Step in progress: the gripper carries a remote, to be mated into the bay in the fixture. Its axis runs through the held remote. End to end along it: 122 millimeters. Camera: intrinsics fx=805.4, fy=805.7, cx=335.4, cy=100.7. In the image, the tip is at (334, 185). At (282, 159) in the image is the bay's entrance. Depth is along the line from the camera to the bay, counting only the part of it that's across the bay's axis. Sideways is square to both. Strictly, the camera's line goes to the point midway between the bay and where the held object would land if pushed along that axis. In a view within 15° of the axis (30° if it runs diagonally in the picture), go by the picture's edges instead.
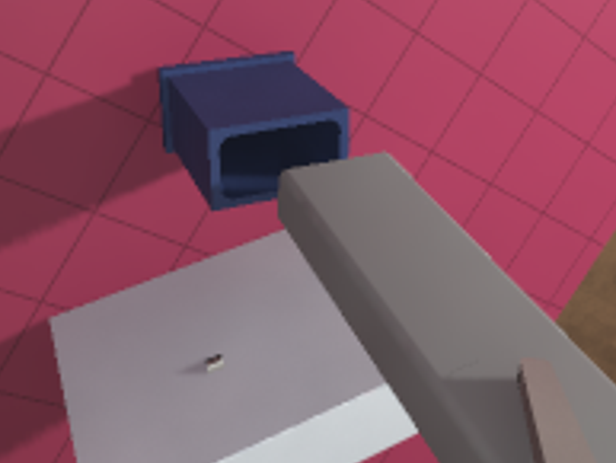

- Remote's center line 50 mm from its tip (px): (424, 296)
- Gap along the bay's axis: 1.26 cm
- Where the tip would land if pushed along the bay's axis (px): (316, 166)
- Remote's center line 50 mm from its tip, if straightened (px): (424, 279)
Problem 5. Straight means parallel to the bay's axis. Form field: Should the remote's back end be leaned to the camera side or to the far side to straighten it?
The back end should be leaned 4.6° to the camera side.
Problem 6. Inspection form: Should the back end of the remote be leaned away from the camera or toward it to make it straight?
The back end should be leaned 4.6° toward the camera.
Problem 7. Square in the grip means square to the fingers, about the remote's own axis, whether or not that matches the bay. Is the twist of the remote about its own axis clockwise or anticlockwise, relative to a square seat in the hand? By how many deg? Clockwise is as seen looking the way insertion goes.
0.0°
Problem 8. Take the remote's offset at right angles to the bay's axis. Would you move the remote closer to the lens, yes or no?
Yes
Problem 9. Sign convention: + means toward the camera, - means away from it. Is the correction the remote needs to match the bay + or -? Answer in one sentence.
The correction is +.
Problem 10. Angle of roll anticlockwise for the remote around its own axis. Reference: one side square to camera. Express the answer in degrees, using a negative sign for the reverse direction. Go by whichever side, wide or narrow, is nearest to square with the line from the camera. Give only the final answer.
-35.5
